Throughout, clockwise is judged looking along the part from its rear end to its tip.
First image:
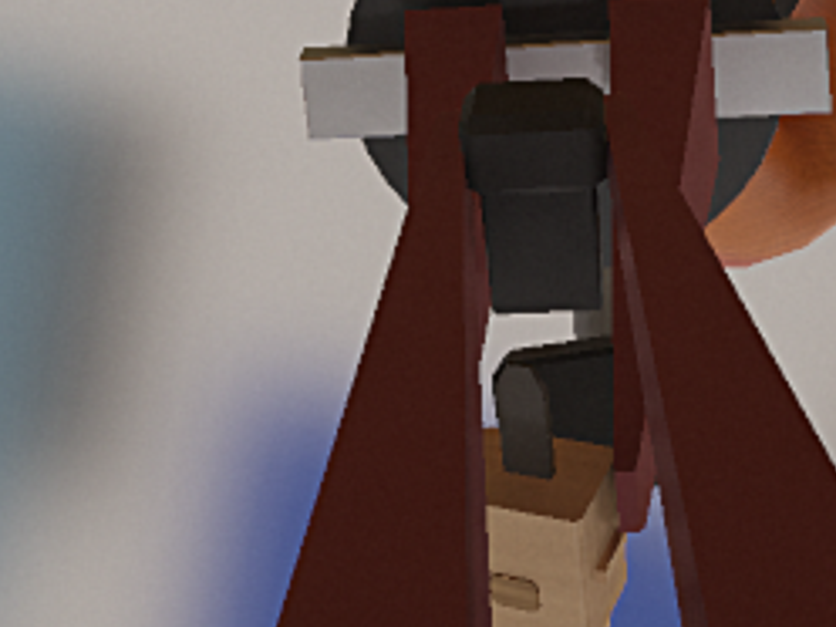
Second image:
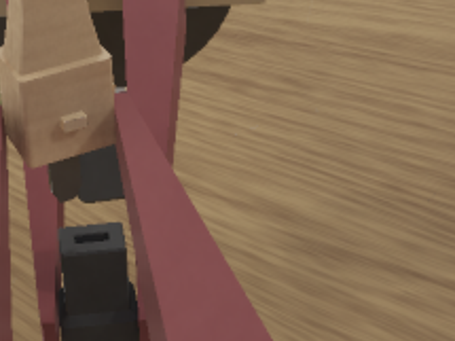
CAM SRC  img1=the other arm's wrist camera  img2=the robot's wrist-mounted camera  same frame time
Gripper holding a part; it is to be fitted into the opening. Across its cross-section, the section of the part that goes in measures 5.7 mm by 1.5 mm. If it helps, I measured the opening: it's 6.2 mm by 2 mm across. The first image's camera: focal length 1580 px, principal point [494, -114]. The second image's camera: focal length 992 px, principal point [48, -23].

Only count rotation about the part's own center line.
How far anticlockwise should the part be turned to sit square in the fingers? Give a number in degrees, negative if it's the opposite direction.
-19
